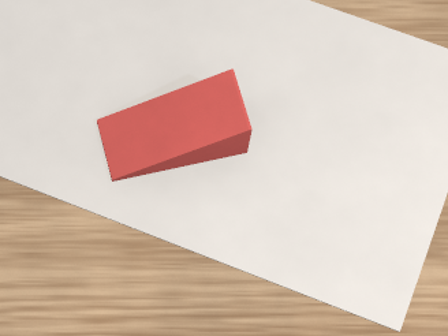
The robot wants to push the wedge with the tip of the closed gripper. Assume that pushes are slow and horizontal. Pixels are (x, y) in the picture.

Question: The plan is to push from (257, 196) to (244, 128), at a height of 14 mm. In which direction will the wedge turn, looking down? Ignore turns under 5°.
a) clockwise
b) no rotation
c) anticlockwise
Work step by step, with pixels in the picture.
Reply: In the picture, it goes mostly up.
The center of mass is at (191, 125).
The push's line passes right of the center of mass.
Pushing up, right of the center of mass, turns it counterclockwise.
Answer: c
